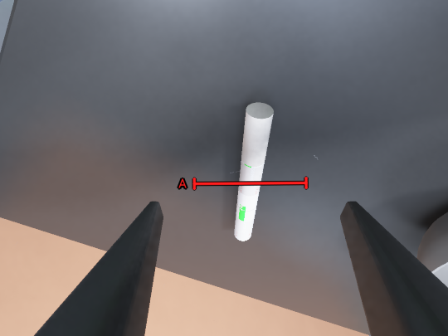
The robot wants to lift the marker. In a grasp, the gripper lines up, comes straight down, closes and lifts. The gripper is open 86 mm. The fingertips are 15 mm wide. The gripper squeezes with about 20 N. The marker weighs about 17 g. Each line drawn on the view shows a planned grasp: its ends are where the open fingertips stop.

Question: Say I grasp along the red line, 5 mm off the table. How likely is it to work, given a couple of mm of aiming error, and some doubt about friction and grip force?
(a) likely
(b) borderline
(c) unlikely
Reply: a
